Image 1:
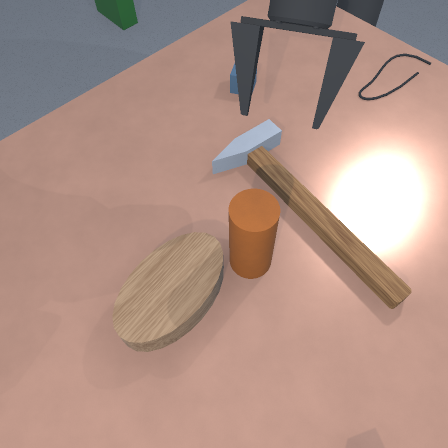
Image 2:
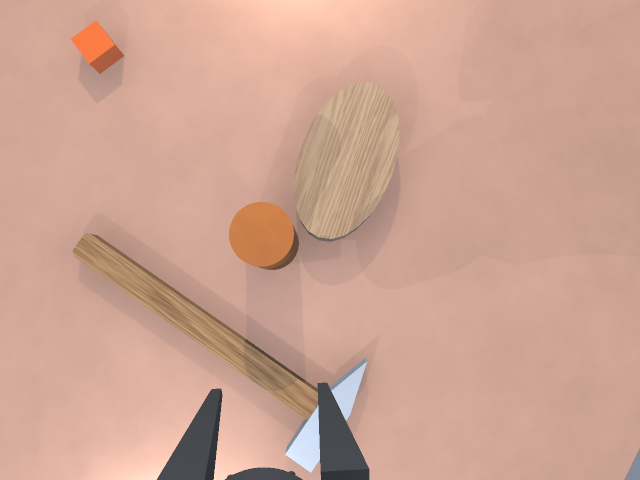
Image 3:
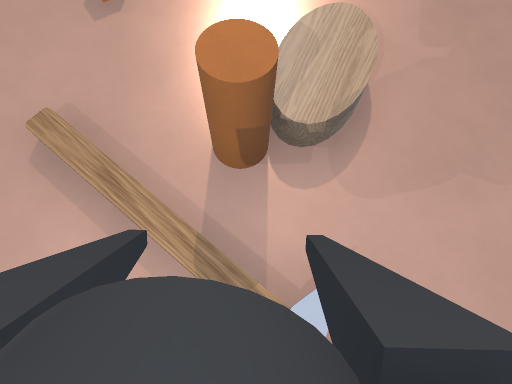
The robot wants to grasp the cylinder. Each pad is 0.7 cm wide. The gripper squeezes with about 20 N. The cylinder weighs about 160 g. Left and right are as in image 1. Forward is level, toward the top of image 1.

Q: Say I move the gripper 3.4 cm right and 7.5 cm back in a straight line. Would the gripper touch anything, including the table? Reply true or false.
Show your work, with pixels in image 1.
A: Path of the gripper's tip: (279, 121) to (321, 179)
Height above the table: 10.5 cm to 10.5 cm
Nothing is in the way.
Answer: false
